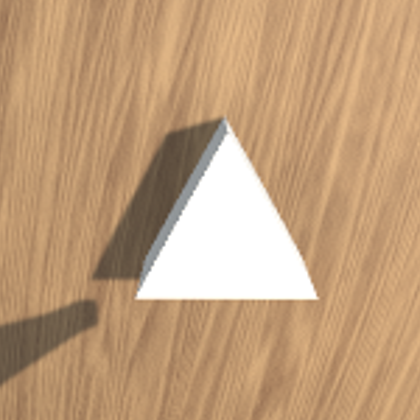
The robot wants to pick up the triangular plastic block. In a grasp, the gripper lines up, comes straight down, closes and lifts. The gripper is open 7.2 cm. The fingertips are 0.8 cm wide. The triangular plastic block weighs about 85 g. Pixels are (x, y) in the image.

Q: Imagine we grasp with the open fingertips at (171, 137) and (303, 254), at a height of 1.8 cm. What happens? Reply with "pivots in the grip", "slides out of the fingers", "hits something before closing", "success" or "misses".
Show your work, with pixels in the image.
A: Way in: a finger hits the triangular plastic block at (313, 295).
Answer: hits something before closing
